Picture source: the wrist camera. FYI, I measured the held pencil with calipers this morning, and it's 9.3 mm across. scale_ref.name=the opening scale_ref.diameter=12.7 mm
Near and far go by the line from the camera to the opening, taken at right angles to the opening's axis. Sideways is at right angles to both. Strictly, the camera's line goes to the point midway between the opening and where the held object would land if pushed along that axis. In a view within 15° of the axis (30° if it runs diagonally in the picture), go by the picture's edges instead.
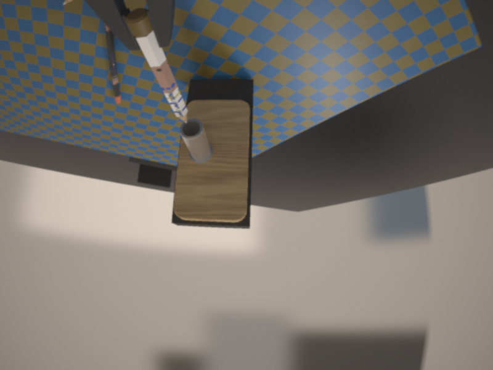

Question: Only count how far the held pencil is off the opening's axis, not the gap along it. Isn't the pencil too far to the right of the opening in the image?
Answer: No

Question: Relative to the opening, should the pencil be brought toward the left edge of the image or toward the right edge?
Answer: It should be brought toward the right edge.

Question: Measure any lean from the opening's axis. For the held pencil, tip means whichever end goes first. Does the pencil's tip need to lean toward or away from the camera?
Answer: It needs to lean toward the camera.

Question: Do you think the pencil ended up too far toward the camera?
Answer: No

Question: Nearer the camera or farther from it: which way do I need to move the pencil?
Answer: Nearer the camera.

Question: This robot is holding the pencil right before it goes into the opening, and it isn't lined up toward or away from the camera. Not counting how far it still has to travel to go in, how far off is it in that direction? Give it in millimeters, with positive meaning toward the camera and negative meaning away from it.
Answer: -5 mm
